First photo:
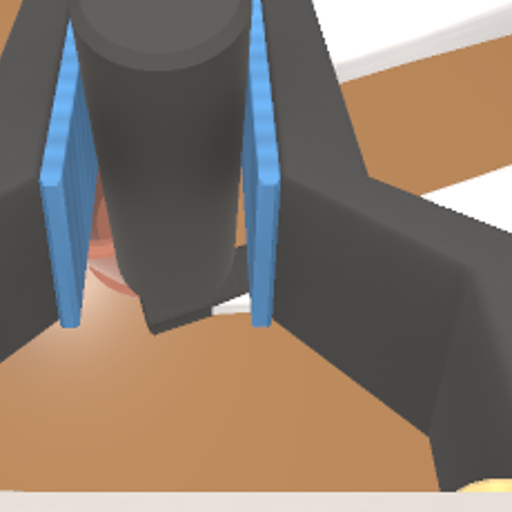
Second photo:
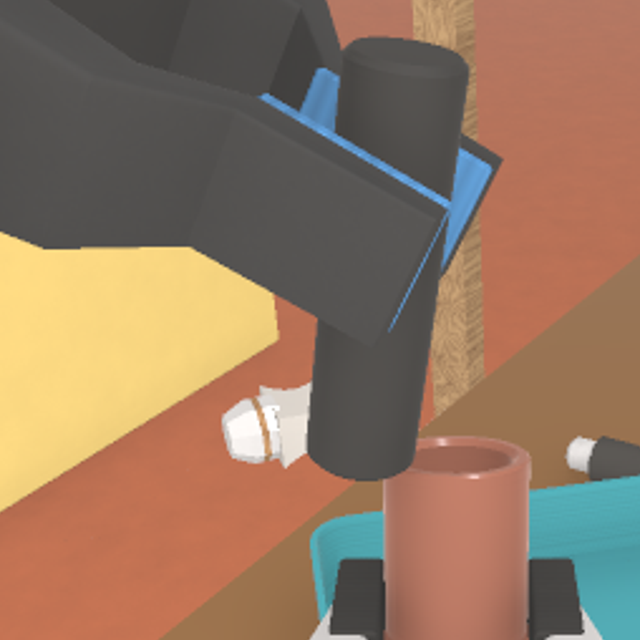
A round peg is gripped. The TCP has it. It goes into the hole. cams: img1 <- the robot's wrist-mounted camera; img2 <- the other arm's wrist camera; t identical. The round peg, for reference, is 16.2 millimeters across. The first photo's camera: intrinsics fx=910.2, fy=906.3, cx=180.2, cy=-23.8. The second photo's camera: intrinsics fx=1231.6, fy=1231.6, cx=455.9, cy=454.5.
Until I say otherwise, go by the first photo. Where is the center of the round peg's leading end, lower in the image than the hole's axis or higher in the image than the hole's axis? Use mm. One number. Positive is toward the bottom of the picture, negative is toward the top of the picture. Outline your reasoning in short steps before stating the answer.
Tip at (175, 251), hole at (99, 178)
Gap along the axis ≈ 2.1 mm
Pushed straight in, it lands at (178, 253)
Its miss has a component of 79.2 px toward the bottom of the picture
Scale that way ≈ 7.04 px/mm
Offset = 79.2 / 7.04 = 11.2 mm
Answer: 11.2
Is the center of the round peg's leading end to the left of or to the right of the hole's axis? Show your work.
Tip at (175, 251), hole at (99, 178)
Gap along the axis ≈ 2.1 mm
Pushed straight in, it lands at (178, 253)
Its miss has a component of 81.1 px to the right
Scale that way ≈ 6.79 px/mm
Offset = 81.1 / 6.79 = 11.9 mm
Answer: Right
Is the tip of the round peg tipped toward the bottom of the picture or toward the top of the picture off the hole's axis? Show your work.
Tip at (175, 251)
50 mm back along its center line: (163, 45)
If it were straight, that would be at (55, 151)
The difference has a component of 106.8 px toward the top of the picture
At about 10.35 px/mm, that's 106.8 / 10.35 = 10.3 mm
Its back end leans asin(10.3 / 50) = 12° that way, so its tip points toward the bottom of the picture
Answer: Down
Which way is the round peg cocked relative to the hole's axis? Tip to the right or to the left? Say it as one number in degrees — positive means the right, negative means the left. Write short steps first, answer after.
Tip at (175, 251)
50 mm back along its center line: (163, 45)
If it were straight, that would be at (55, 151)
The difference has a component of 98.1 px to the right
At about 10.55 px/mm, that's 98.1 / 10.55 = 9.3 mm
Its back end leans asin(9.3 / 50) = 11° that way, so its tip points to the left
Answer: -11
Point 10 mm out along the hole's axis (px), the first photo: (78, 160)
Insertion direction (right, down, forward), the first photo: [0.21, 0.44, 0.87]
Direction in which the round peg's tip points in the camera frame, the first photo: [0.02, 0.63, 0.78]
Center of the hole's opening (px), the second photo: (456, 454)
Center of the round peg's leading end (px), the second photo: (359, 455)
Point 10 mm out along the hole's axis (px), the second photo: (456, 391)
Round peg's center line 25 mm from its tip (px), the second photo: (377, 301)
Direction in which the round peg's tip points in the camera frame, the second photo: [-0.14, 0.85, 0.50]
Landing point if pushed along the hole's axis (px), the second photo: (360, 469)
